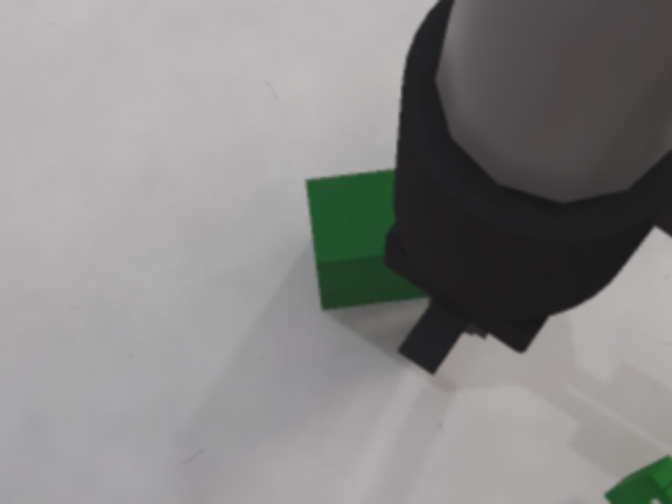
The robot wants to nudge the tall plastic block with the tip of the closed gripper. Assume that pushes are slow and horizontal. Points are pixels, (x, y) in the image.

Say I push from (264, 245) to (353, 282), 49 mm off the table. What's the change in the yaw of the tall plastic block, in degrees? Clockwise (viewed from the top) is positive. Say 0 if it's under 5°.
-33
